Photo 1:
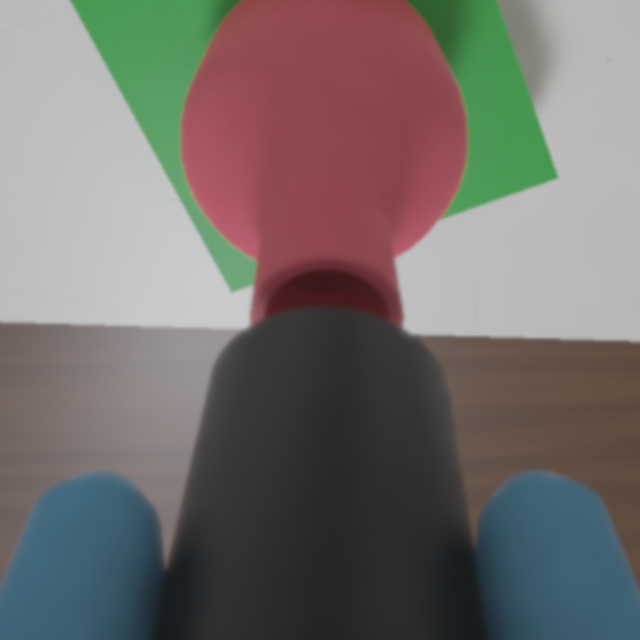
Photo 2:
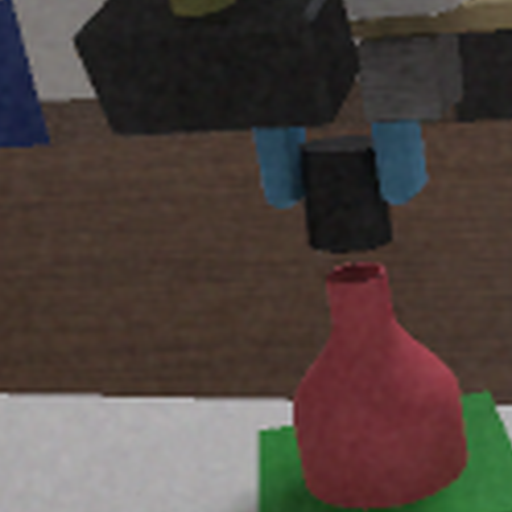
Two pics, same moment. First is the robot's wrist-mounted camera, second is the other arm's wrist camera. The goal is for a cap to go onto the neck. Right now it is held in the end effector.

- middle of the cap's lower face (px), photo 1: x=328, y=396
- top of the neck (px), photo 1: x=326, y=322
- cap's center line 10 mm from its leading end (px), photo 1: x=324, y=511
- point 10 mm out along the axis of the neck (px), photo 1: x=328, y=404
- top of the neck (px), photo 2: x=355, y=272
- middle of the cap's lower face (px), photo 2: x=350, y=242
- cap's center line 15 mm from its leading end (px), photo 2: x=345, y=187
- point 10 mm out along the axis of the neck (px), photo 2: x=349, y=238
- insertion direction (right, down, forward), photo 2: [0.10, 0.90, 0.42]
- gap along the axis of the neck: 8.9 mm
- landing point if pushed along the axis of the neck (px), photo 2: x=355, y=272
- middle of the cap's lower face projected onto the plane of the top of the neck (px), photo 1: x=327, y=324
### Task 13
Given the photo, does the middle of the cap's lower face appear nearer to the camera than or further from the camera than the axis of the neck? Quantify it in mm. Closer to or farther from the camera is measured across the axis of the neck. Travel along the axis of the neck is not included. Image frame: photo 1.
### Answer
0.3 mm further
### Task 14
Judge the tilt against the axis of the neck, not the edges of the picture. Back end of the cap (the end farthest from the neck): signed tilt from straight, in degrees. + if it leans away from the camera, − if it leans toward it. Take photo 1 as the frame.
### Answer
4°
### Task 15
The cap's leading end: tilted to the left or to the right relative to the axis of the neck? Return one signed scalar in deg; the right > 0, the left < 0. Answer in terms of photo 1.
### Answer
+3
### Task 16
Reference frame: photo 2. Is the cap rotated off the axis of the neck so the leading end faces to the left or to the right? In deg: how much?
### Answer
4 degrees left
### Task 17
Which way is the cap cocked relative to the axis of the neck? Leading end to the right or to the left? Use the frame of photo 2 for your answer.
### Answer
left
